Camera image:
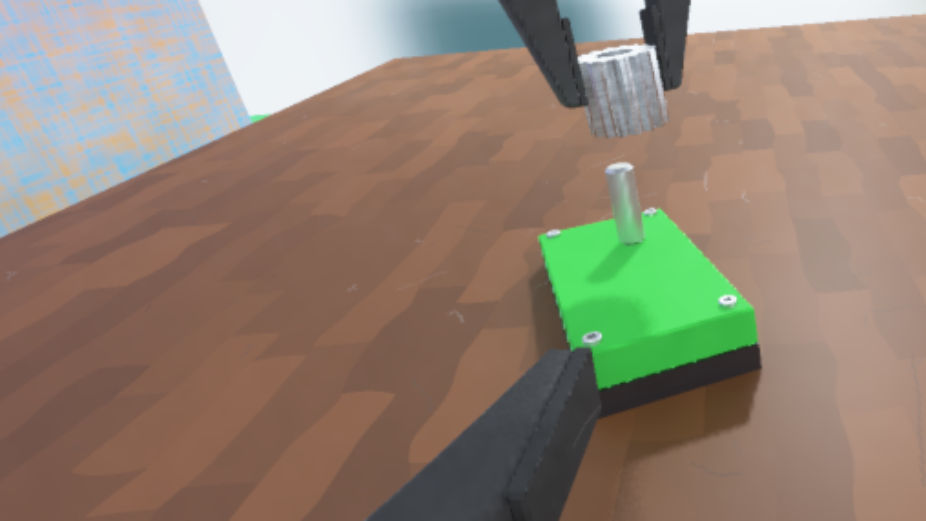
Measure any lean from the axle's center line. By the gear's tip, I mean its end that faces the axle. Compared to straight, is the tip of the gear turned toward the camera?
No

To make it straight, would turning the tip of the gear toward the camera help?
Yes

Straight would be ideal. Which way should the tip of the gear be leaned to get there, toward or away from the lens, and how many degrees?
Toward the lens, 3°

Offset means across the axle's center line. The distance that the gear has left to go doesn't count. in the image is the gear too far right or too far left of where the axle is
too far right

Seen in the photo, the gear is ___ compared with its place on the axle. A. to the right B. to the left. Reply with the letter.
A

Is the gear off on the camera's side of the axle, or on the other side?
the camera's side

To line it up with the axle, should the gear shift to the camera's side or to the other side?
the other side

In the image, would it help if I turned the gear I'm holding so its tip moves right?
No
